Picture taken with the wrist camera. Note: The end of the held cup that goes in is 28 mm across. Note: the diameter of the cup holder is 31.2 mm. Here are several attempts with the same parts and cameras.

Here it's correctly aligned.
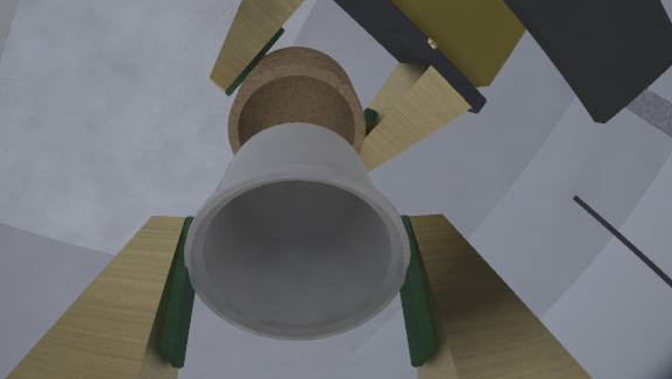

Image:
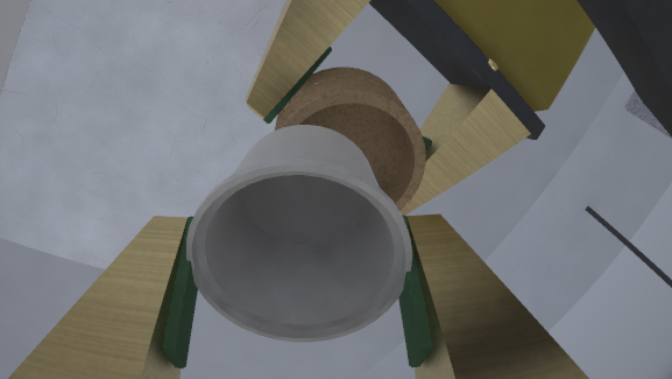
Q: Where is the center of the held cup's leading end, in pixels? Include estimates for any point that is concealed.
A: (305, 189)
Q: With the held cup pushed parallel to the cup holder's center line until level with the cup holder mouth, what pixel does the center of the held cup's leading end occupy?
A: (305, 163)

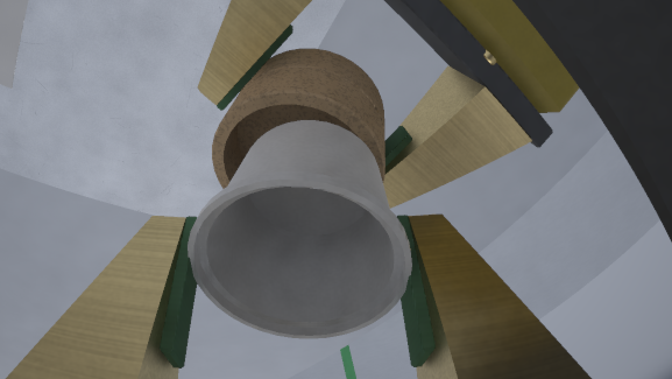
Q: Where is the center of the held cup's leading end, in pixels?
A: (310, 183)
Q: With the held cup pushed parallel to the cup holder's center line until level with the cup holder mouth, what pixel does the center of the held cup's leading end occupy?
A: (312, 175)

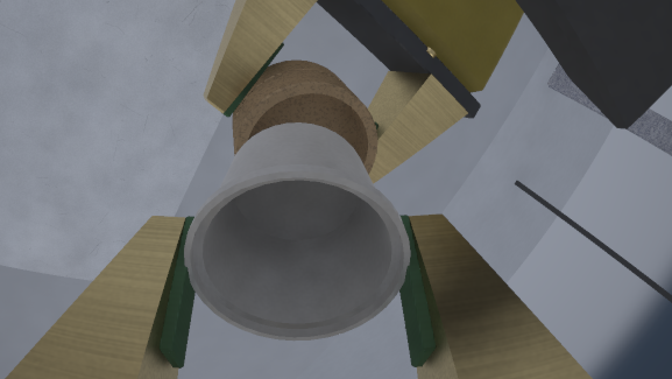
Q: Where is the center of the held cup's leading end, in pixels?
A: (296, 186)
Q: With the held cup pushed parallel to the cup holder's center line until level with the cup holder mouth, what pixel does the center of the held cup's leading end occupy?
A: (283, 145)

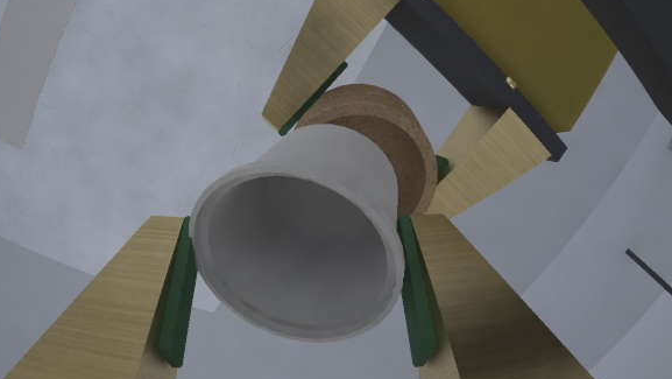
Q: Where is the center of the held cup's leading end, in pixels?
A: (328, 188)
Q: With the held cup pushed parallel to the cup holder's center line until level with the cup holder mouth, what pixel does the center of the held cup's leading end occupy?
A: (331, 168)

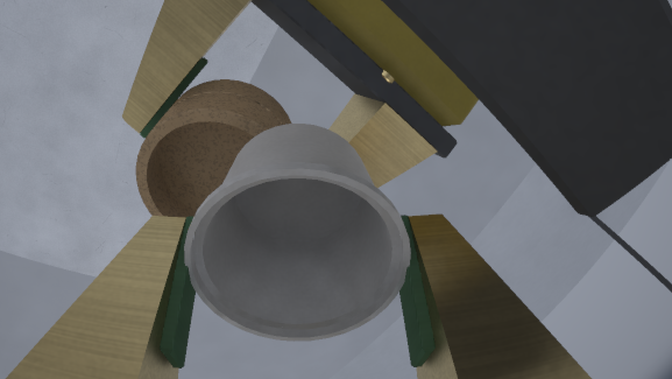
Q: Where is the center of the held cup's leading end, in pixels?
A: (298, 187)
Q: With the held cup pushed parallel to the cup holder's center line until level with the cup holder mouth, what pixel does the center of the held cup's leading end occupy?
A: (298, 173)
